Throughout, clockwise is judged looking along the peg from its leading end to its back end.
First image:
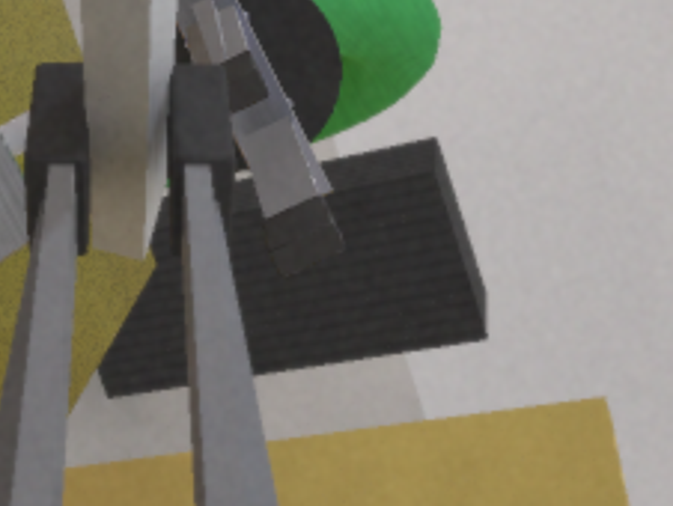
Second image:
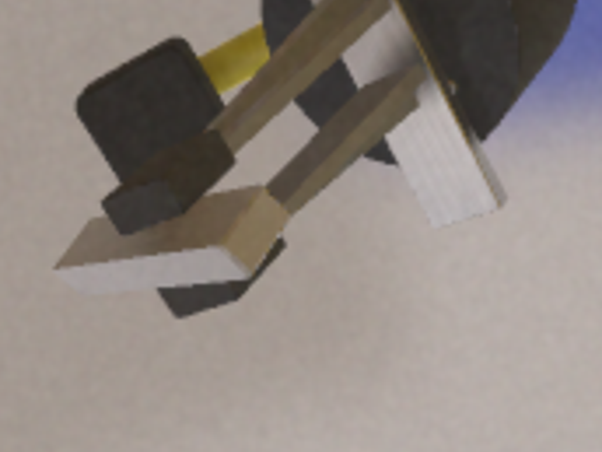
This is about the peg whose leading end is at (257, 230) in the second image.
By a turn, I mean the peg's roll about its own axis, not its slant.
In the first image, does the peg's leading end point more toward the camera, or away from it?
away
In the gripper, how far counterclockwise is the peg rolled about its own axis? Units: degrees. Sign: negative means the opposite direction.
15
